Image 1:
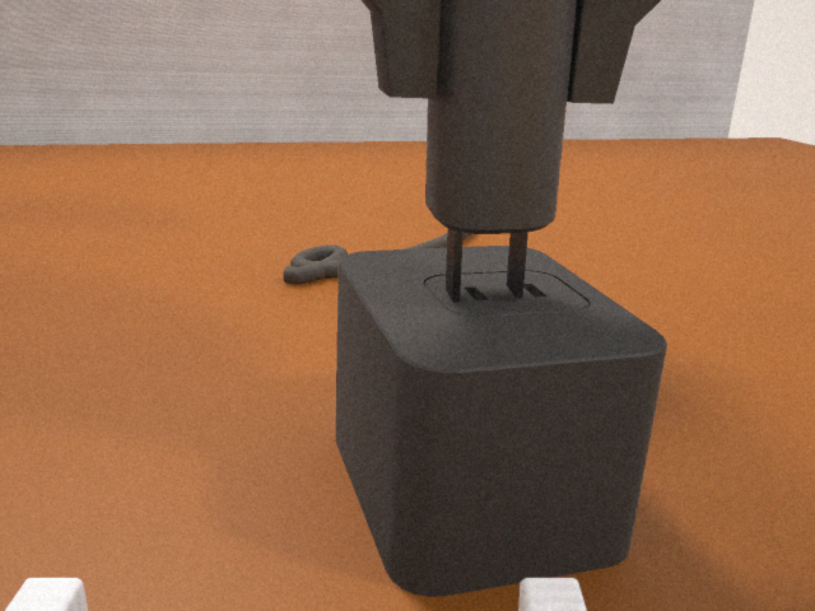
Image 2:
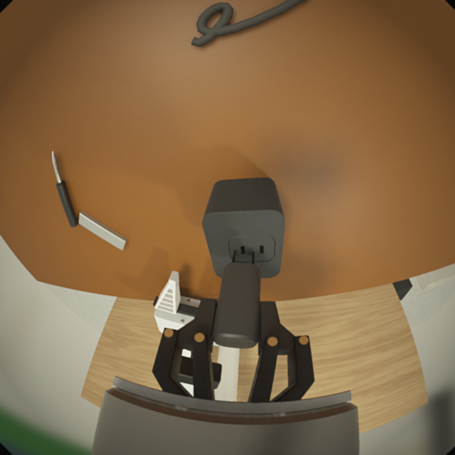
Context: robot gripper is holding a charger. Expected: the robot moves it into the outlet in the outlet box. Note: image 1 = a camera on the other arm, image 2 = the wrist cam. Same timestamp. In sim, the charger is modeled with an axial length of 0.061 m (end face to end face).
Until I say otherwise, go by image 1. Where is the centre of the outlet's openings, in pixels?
[505, 291]
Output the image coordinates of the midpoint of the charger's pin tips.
[483, 294]
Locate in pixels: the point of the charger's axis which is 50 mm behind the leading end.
[499, 29]
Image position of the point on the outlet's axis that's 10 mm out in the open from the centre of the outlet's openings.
[509, 244]
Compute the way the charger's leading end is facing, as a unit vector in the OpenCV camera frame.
[-0.02, 0.91, 0.41]
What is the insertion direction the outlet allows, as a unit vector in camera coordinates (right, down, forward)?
[-0.05, 0.93, 0.36]
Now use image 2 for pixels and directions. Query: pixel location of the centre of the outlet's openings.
[252, 249]
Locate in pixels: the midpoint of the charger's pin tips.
[244, 253]
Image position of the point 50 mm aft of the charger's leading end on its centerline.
[236, 323]
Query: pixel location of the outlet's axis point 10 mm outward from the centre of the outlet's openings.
[252, 261]
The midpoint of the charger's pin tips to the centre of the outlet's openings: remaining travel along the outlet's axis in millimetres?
0.6 mm
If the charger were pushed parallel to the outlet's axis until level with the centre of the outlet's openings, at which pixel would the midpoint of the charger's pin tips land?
[244, 252]
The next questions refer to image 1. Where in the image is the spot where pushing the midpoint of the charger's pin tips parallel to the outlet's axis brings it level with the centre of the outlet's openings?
[483, 297]
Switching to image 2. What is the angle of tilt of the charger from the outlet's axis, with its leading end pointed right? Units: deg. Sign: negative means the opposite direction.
+3
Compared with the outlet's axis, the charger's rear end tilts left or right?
left
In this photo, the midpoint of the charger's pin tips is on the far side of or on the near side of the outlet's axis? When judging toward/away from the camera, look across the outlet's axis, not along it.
far side
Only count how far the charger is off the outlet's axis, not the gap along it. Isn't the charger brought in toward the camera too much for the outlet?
No
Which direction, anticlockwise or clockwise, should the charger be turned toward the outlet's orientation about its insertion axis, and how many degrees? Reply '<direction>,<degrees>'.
anticlockwise,6
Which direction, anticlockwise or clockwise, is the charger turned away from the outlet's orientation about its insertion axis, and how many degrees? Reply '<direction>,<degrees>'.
clockwise,6
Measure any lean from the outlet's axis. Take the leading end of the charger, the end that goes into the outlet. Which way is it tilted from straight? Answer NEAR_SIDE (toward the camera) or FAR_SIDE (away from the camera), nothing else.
NEAR_SIDE
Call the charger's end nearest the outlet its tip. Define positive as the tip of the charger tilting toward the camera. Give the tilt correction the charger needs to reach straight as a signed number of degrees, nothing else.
-3
